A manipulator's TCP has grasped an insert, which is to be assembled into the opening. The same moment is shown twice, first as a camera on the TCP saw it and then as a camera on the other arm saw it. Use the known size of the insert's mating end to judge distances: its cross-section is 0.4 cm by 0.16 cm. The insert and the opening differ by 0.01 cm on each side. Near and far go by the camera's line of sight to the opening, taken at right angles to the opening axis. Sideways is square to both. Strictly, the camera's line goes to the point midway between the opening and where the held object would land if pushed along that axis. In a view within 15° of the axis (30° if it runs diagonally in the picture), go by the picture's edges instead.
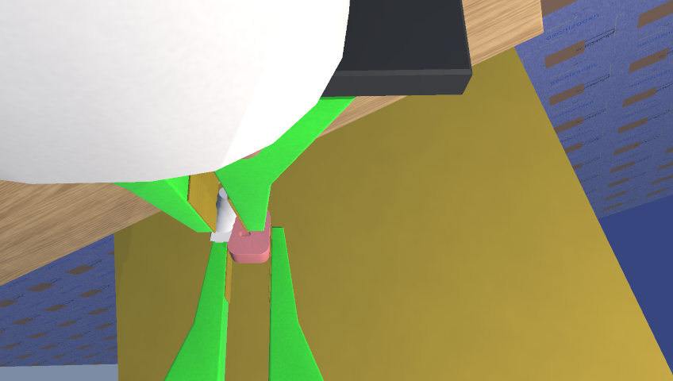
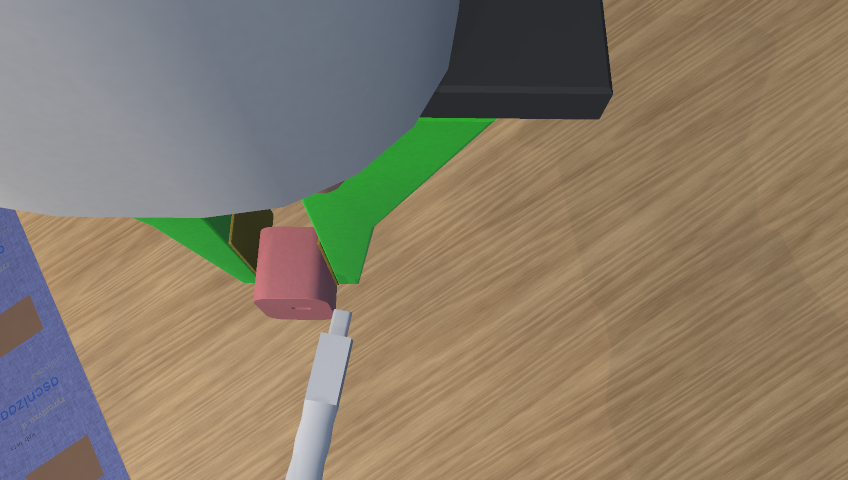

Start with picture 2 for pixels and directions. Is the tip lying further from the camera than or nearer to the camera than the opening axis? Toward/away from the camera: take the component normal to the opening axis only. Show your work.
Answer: Picture 2: tip at (343, 311), opening at (301, 308)
Picture 1: tip at (218, 240), opening at (244, 233)
Let g be the gap along the axis, d the offset away from picture 2's camera, and s the offset to the right in picture 2
s ≈ 9.0 mm
In picture 2 it looks 0.1 mm out along the axis: 0.97 g + 0.24 d - 0.01 s = 0.1
In picture 1 it looks 0.0 mm out along the axis: 0.27 g + 0.88 d + 0.39 s = 0.0
Solving: g = 1.3 mm, d = -4.4 mm
So: Nearer
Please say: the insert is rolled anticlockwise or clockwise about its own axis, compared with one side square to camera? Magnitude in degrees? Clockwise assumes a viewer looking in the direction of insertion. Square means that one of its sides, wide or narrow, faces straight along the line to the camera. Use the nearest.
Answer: Anticlockwise, 10 deg
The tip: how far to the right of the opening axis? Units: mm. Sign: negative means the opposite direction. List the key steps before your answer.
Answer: Tip at (343, 311), opening at (301, 308)
Gap along the axis ≈ 1.3 mm
Pushed straight in, it lands at (343, 305)
Its miss has a component of 42.1 px to the right
Scale that way ≈ 4.67 px/mm
Offset = 42.1 / 4.67 = 9.0 mm
So: 9.0
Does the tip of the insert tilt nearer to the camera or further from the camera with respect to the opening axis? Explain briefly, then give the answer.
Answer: If it were straight, the insert would be seen about 76° from end-on
It's seen about 78° from end-on
Its back end leans 78 - 76 = 2° further from the camera, so its tip points nearer to the camera
So: Nearer
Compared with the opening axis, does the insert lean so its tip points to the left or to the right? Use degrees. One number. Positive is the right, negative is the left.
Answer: 10
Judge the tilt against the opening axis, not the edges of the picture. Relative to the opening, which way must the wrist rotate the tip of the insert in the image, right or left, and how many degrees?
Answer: Left, 10 degrees
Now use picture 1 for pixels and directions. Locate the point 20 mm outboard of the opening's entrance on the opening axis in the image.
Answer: (241, 218)
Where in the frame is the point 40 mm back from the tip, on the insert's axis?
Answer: (227, 207)
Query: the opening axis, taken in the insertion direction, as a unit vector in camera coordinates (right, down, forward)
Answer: [-0.11, 0.33, 0.94]
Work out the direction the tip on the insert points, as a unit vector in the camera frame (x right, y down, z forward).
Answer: [-0.28, 0.33, 0.90]
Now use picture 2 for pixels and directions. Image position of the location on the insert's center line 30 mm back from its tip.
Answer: (309, 457)
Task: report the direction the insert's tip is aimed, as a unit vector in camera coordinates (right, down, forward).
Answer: [0.18, -0.93, 0.33]
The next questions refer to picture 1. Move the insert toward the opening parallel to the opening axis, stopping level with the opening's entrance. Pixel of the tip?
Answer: (218, 241)
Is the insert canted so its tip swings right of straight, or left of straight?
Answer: Left
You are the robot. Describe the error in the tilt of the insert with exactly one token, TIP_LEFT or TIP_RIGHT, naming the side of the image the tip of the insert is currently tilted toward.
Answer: TIP_LEFT
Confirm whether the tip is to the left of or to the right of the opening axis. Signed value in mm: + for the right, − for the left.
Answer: -10.0
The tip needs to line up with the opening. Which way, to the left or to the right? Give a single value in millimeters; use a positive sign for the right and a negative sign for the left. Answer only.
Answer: 10.0
